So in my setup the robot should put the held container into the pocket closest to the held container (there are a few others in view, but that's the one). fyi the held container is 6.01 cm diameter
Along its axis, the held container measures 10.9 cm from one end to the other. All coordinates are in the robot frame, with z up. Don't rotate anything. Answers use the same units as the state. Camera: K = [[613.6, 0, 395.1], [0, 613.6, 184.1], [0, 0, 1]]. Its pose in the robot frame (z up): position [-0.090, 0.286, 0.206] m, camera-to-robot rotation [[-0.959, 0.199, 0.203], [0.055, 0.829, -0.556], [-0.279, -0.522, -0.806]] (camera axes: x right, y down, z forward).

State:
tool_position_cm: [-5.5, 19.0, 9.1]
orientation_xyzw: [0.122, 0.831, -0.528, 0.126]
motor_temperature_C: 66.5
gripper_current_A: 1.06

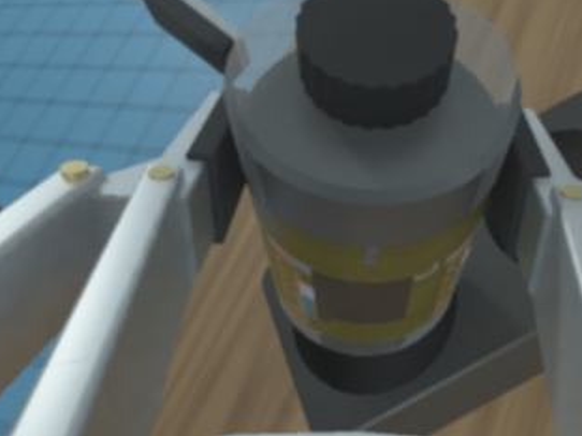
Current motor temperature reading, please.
66.5 C
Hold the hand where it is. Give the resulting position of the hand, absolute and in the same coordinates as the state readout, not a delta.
[-5.5, 19.0, 9.1]
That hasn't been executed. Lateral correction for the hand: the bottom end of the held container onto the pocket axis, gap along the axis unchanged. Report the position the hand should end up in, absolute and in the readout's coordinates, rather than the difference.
[-5.0, 19.5, 9.1]
